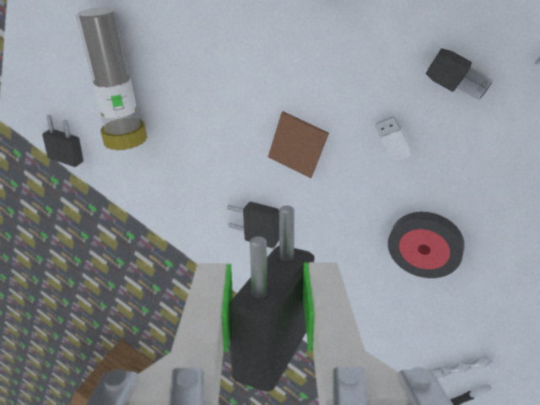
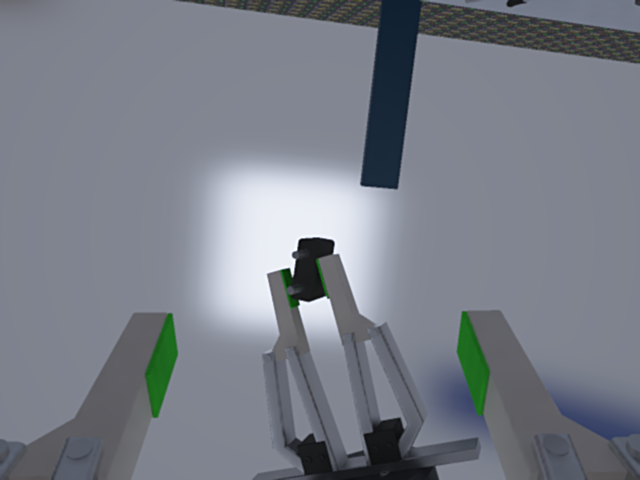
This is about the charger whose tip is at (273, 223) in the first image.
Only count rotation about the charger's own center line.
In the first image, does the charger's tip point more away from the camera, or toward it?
Toward

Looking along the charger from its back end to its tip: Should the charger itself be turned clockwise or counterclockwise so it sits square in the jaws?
Clockwise

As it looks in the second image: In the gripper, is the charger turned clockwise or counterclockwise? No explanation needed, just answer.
Clockwise

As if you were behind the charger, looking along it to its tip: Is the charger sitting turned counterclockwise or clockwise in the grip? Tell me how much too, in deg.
25° counterclockwise
